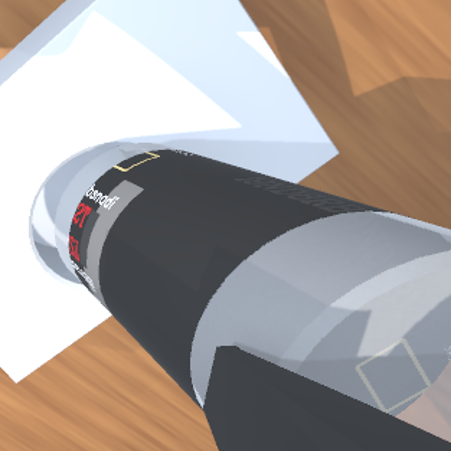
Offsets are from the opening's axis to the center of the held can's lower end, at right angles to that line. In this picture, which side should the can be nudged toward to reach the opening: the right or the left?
It should be nudged toward the left.

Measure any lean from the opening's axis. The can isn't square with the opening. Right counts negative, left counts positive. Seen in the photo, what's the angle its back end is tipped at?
-2.4°

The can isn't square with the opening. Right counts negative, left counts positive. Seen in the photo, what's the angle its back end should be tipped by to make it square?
2.4°

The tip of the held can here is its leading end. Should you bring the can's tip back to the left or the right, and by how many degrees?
The right, 2.4°

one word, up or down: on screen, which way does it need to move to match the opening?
down

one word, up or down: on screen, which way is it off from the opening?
up
